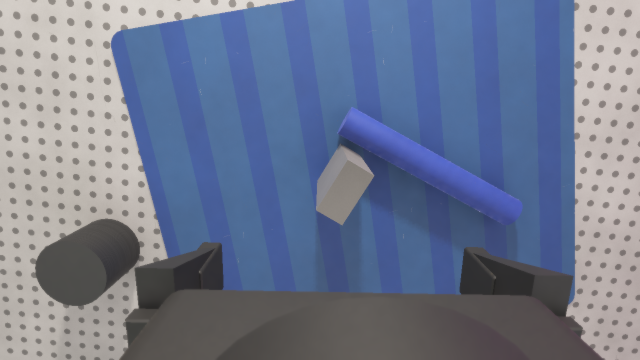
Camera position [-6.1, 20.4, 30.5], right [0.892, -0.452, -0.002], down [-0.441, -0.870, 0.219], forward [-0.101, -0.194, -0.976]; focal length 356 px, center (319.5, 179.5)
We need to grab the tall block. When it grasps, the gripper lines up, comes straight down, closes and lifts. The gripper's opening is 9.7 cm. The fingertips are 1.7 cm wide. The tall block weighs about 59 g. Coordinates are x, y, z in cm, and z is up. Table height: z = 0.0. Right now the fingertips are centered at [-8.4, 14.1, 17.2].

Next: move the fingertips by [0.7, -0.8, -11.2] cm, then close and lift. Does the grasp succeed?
Yes.

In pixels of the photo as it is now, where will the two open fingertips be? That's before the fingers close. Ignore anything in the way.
[279, 199] and [414, 201]

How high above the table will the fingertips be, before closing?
6.0 cm
